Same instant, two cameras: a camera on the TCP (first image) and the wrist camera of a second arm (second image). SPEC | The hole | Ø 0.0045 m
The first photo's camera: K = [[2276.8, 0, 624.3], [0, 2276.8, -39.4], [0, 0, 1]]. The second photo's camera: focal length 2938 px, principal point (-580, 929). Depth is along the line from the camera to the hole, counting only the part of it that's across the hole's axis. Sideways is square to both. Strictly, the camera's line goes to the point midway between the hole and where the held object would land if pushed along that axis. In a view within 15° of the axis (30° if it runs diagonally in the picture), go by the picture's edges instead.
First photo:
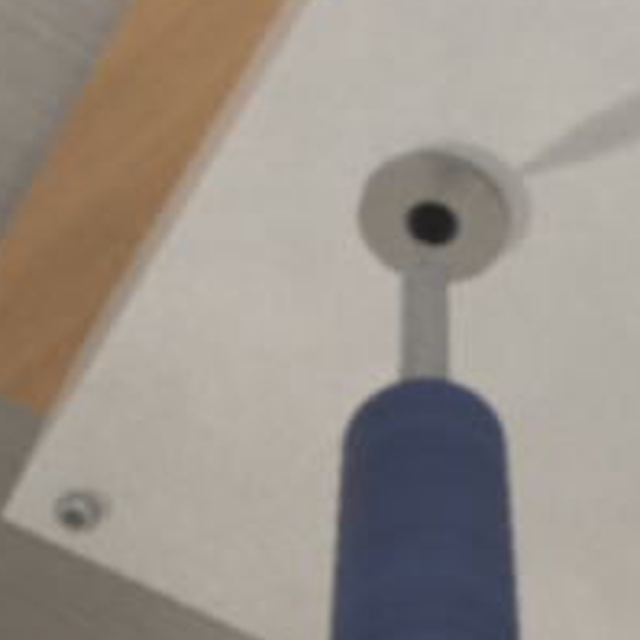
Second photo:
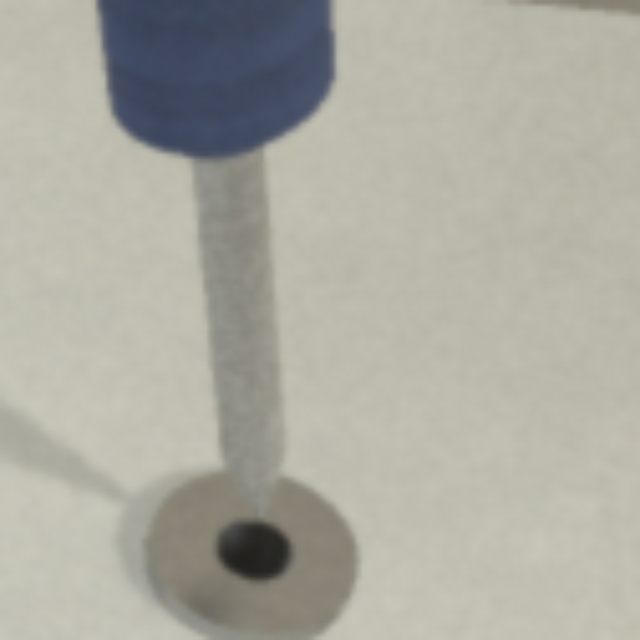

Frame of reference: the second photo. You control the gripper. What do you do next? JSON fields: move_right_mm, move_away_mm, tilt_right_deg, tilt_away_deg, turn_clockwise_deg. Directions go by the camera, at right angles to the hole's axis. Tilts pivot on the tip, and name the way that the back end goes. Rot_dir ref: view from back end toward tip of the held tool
{"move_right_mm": 0.4, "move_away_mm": 0.4, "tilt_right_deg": 16, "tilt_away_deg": 1, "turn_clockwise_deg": 0}
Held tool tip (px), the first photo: (423, 245)
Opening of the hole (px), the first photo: (432, 224)
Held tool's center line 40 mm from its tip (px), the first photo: (424, 520)
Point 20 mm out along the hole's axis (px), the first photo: (384, 390)
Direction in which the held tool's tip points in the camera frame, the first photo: [-0.08, -0.30, 0.95]
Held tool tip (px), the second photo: (259, 515)
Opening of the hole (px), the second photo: (254, 550)
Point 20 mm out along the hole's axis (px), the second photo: (340, 316)
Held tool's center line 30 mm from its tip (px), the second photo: (223, 107)
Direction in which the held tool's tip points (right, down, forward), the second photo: [0.28, 0.56, 0.78]
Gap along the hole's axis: 3.5 mm
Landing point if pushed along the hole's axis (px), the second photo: (245, 552)
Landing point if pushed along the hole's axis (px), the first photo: (431, 218)

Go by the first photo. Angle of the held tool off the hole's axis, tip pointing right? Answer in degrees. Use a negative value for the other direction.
-7

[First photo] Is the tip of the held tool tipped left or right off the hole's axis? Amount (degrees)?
Left, 7 degrees
